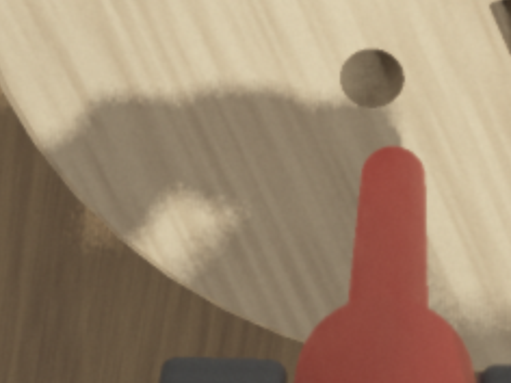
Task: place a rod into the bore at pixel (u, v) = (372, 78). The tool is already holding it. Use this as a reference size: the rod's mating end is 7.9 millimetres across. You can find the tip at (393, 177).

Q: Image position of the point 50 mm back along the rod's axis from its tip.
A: (386, 344)
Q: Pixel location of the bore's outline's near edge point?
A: (372, 48)
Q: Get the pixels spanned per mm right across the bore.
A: 7.8
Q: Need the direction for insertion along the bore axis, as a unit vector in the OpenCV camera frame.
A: [0.04, -0.27, 0.96]
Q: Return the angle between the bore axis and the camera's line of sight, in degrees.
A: 26°
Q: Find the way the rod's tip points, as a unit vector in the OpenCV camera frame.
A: [0.04, -0.07, 1.00]
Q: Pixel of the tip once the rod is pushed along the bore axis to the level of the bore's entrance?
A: (394, 130)
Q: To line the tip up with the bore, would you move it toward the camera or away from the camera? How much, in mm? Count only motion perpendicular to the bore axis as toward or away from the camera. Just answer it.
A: Toward, 7.3 mm
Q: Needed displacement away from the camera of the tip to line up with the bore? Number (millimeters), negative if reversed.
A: -7.3
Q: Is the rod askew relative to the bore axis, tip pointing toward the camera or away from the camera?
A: Away
